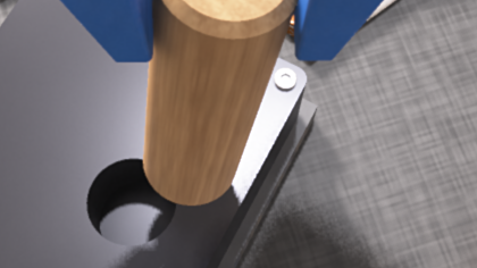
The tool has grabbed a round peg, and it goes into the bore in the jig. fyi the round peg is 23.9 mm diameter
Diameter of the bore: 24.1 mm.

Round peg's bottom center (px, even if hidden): [190, 163]
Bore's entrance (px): [131, 201]
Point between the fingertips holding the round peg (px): [223, 33]
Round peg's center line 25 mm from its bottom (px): [198, 122]
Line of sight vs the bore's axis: 16 degrees
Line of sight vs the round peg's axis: 22 degrees
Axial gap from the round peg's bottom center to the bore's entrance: 14.3 mm
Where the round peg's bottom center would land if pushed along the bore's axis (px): [192, 178]
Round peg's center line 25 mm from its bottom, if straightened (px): [185, 130]
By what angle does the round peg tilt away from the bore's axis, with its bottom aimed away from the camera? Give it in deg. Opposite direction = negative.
-3
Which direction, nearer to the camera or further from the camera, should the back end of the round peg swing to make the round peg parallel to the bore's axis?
Nearer
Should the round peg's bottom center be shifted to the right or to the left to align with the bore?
Left
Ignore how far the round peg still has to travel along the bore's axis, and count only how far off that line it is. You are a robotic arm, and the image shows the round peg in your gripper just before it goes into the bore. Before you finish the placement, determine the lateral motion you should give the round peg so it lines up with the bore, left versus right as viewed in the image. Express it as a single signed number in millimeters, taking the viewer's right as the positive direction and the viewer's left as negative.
-17.3 mm
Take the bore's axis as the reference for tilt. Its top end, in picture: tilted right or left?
right
